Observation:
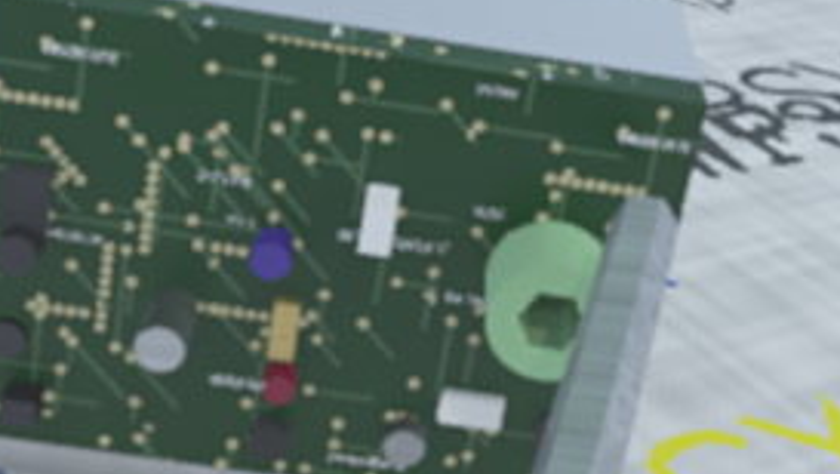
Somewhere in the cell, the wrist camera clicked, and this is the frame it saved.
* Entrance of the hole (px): (551, 323)
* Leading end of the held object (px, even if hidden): (645, 220)
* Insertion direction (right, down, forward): [-0.01, -0.32, 0.95]

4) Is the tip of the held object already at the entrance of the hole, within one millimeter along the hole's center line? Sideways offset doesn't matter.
Yes
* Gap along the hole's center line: 0.8 mm
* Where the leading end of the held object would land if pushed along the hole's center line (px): (645, 216)

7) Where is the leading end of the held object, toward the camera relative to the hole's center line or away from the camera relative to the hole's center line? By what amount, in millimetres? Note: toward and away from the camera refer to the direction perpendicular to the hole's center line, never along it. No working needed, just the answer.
11.2 mm toward

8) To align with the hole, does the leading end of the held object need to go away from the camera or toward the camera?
Away

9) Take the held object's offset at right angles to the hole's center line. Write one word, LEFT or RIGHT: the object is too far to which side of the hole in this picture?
RIGHT

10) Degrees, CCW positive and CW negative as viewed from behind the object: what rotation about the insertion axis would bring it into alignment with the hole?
-11°

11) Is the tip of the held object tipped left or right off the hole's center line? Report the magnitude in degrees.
14 deg right

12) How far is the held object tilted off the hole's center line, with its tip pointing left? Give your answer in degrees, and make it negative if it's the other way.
-14
